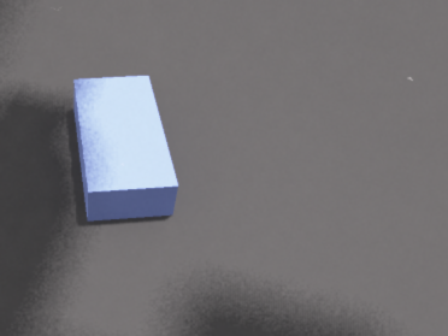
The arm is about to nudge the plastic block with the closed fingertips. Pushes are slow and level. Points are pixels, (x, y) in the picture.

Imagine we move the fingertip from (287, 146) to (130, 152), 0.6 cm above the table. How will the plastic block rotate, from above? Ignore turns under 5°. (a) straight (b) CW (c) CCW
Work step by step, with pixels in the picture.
In the picture, it goes mostly left.
The center of mass is at (120, 142).
The push's line passes below the center of mass.
Pushing left, below the center of mass, turns it clockwise.
Answer: b
